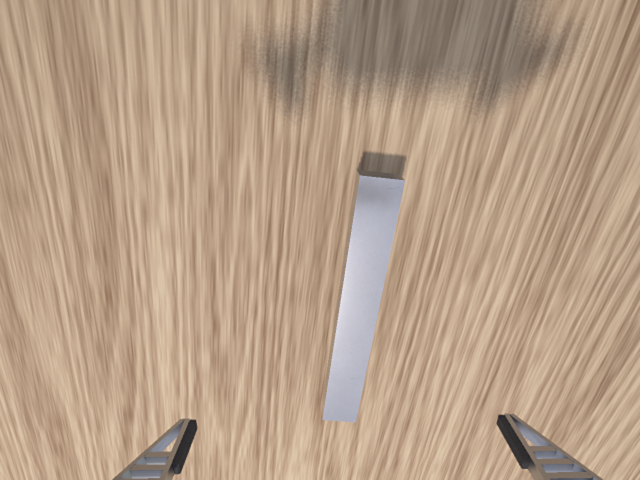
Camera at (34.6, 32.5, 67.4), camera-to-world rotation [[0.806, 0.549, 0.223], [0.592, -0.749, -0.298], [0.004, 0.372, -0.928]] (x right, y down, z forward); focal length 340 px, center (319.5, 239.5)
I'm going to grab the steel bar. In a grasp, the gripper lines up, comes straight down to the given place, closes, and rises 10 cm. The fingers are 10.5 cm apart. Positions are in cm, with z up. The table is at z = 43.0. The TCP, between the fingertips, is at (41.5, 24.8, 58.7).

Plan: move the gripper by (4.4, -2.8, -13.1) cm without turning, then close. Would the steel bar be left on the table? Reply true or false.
true

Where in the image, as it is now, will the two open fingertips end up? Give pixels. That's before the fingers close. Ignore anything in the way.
(287, 319) and (425, 317)

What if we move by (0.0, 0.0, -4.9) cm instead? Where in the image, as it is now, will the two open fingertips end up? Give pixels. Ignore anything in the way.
(231, 334) and (447, 330)

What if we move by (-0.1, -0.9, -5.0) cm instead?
(220, 344) and (432, 340)

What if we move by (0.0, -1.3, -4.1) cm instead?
(212, 363) and (434, 360)

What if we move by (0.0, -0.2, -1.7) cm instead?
(208, 389) and (472, 385)

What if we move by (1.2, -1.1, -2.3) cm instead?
(228, 402) and (471, 398)
